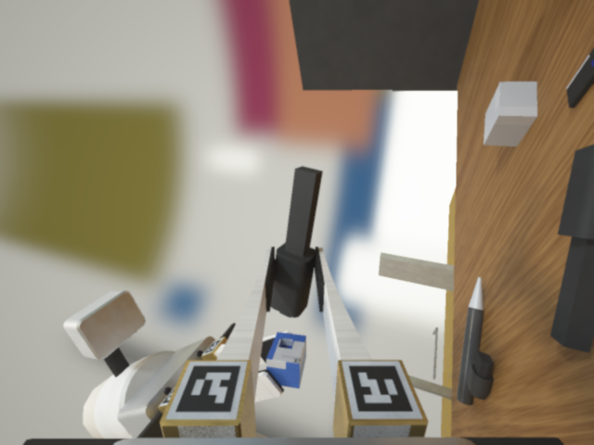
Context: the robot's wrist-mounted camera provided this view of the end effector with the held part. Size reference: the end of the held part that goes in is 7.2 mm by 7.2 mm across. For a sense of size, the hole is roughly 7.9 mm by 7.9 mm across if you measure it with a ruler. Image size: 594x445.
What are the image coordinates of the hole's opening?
(286, 343)
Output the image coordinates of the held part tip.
(287, 312)
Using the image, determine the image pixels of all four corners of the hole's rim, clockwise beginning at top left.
(281, 338), (294, 339), (291, 348), (278, 347)
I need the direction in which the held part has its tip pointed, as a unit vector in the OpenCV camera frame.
[-0.13, 0.91, 0.40]
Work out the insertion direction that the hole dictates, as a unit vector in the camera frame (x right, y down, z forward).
[0.00, 0.96, 0.27]
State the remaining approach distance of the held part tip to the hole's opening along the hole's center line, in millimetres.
16 mm
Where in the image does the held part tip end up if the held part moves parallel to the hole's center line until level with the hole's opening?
(288, 335)
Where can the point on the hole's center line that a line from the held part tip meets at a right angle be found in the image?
(286, 319)
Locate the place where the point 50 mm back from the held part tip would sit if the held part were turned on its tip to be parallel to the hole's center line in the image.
(287, 230)
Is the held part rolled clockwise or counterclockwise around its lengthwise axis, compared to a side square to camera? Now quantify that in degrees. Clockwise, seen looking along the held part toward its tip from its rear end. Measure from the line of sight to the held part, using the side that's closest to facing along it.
Hard to tell from this view: probably between 27 degrees clockwise and 1 degree counterclockwise. A closer look or another angle would help.
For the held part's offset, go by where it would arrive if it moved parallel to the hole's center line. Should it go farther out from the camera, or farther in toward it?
Farther in toward the camera, 7 mm.
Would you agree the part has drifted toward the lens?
No
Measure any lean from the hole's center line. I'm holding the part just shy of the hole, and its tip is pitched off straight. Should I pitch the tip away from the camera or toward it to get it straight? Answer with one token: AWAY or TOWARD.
TOWARD
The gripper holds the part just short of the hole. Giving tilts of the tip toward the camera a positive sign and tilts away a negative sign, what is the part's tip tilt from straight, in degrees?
-9°
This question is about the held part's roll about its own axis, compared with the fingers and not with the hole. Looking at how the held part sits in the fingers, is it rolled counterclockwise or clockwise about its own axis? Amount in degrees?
Unclear from this view: probably between 49 degrees clockwise and 21 degrees clockwise. I'd look again from closer, or from another side.
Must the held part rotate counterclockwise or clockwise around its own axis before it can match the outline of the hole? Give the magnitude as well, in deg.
Unclear from this view: probably between 13 degrees counterclockwise and 40 degrees counterclockwise. I'd look again from closer, or from another side.
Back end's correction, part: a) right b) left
b
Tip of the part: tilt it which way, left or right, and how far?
7° to the right
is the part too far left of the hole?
no
